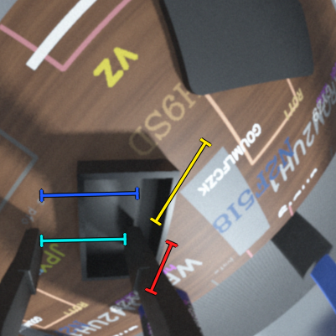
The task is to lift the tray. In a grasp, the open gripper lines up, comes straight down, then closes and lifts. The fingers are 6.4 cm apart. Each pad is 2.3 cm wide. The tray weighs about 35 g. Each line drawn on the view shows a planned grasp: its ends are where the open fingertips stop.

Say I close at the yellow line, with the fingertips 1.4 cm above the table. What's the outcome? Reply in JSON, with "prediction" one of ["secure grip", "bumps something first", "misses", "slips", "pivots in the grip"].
{"prediction": "bumps something first"}
